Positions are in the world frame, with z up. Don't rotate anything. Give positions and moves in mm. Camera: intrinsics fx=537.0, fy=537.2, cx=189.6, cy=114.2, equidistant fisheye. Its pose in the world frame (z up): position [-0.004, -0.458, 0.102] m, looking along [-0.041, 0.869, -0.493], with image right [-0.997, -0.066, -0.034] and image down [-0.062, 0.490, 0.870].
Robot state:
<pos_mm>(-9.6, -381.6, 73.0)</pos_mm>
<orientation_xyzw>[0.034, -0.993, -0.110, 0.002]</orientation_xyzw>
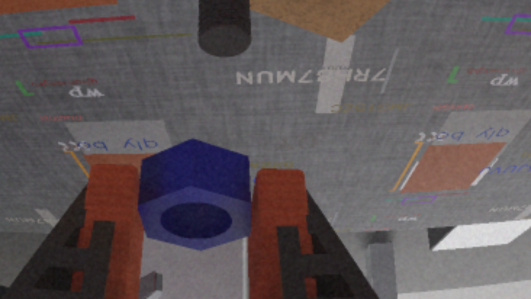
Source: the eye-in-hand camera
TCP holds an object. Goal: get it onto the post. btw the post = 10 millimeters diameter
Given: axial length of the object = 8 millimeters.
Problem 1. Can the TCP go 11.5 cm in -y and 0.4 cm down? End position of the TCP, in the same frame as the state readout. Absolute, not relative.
(-9.6, -496.6, 69.0)
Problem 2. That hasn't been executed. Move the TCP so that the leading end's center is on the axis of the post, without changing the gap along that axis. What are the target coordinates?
(-13.8, -381.9, 73.0)
